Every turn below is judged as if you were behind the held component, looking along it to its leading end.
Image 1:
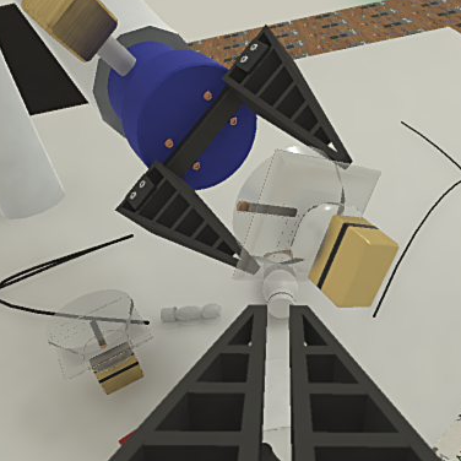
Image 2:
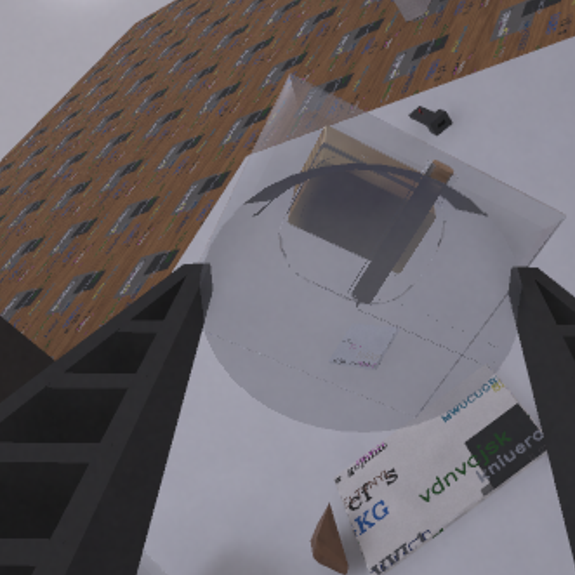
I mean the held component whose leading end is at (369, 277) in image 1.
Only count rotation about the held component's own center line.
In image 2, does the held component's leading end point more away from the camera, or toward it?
Away
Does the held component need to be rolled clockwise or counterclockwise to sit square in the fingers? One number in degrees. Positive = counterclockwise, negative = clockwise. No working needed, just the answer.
+27
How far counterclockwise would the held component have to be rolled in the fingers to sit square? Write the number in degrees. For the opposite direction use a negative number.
+27
